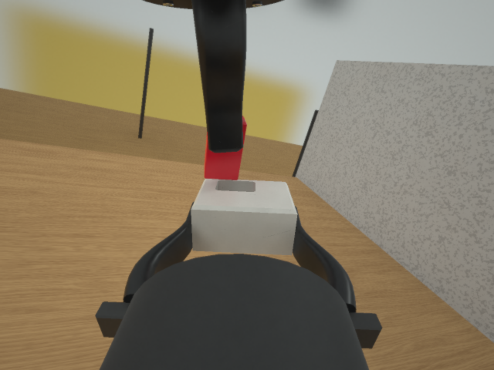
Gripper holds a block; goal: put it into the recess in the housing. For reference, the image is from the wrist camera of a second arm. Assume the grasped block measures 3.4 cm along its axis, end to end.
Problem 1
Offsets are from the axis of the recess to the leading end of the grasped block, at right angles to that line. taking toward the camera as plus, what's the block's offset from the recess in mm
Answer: -4 mm
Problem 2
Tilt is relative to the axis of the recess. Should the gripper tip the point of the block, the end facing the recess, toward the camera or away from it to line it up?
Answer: Toward the camera
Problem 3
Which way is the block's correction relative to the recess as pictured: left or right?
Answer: Right
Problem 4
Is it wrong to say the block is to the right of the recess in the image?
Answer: Yes
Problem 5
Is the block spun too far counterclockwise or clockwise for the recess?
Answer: Counterclockwise
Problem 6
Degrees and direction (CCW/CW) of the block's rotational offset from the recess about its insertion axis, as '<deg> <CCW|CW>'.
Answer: 10 CCW
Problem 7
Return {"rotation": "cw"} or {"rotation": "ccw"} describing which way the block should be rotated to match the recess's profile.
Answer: {"rotation": "cw"}
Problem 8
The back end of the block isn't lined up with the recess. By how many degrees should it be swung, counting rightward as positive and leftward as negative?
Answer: -6°
